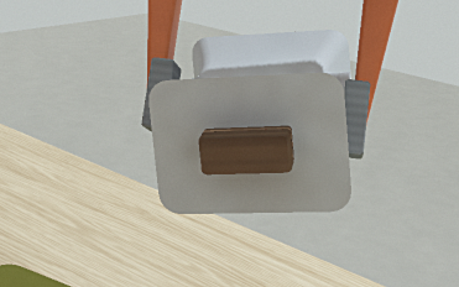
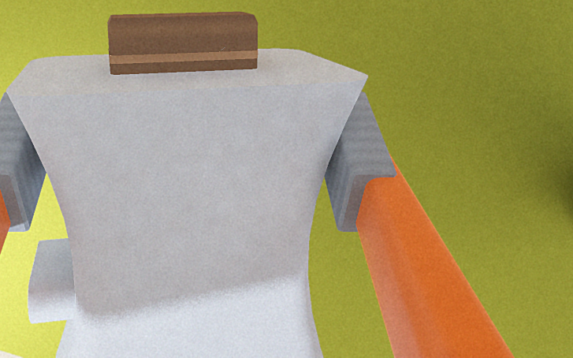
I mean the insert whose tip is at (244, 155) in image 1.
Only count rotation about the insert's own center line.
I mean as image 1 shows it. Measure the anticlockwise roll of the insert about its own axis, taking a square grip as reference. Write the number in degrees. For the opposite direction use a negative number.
9
